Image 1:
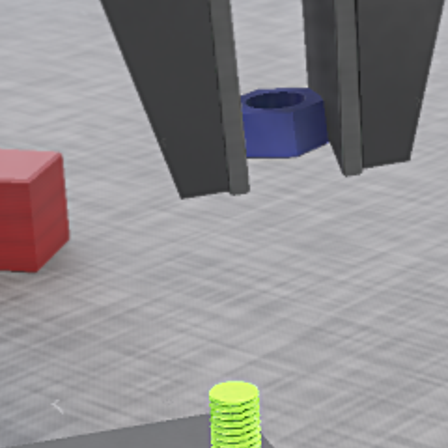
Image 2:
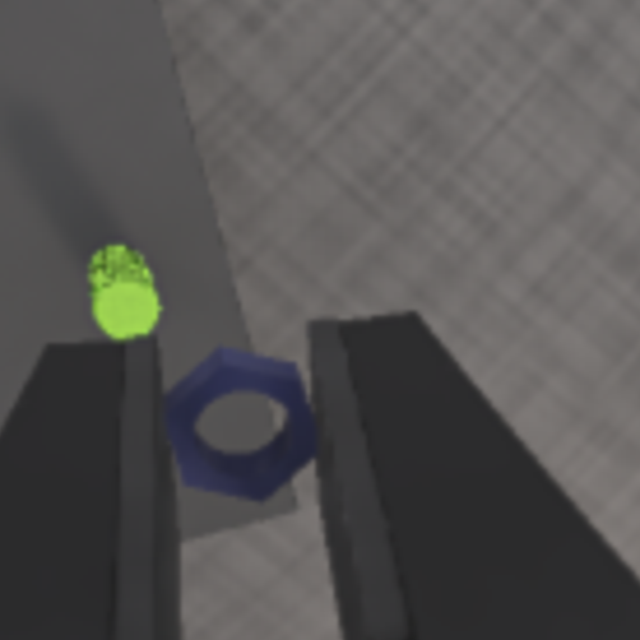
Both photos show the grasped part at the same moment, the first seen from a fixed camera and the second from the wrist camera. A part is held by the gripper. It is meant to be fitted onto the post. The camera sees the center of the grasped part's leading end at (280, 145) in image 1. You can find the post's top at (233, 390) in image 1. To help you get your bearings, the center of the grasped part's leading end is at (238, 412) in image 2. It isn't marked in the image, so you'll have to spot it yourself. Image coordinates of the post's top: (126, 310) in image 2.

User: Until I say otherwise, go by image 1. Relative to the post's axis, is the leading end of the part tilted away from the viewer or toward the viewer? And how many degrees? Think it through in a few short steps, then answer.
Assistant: If it were straight, the part would be seen about 74° from end-on
It's seen about 73° from end-on
Its tail end leans 74 - 73 = 1° toward the viewer, so its leading end points away from the viewer
Answer: 1 deg away

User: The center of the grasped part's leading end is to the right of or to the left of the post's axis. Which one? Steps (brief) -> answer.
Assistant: Leading end at (280, 145), post at (233, 390)
Gap along the axis ≈ 29.6 mm
Pushed straight on, it lands at (287, 391)
Its miss has a component of 54.0 px to the right
Scale that way ≈ 8.52 px/mm
Offset = 54.0 / 8.52 = 6.3 mm
Answer: Right

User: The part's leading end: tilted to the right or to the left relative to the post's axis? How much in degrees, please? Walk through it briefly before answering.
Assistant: Leading end at (280, 145)
10 mm back along its center line: (270, 55)
If it were straight, that would be at (277, 54)
The difference has a component of 6.5 px to the left
At about 9.35 px/mm, that's 6.5 / 9.35 = 0.7 mm
Its tail end leans asin(0.7 / 10) = 4° that way, so its leading end points to the right
Answer: 4 deg right
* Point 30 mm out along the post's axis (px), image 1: (221, 141)
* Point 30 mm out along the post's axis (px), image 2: (149, 403)
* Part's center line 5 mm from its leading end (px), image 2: (243, 434)
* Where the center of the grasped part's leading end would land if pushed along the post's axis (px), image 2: (195, 319)
